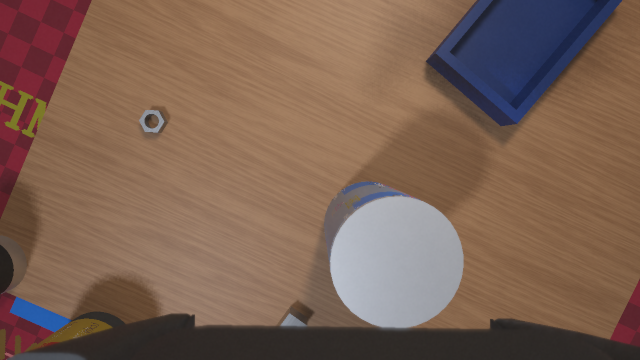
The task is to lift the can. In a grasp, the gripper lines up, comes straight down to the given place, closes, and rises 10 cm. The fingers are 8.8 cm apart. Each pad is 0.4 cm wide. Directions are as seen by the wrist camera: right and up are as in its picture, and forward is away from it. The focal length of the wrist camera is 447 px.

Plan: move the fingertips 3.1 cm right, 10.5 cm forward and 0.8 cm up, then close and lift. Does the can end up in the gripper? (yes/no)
yes

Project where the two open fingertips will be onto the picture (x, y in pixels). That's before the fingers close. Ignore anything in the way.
[308, 243] and [472, 246]

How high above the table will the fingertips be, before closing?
10.4 cm

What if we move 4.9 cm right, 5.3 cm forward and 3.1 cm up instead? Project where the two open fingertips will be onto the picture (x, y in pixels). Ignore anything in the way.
[348, 207] and [558, 211]

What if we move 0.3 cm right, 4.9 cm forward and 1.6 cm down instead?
[236, 322] and [451, 326]

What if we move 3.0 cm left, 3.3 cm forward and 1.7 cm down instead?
[139, 338] and [376, 342]

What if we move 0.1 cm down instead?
[195, 324] and [489, 329]
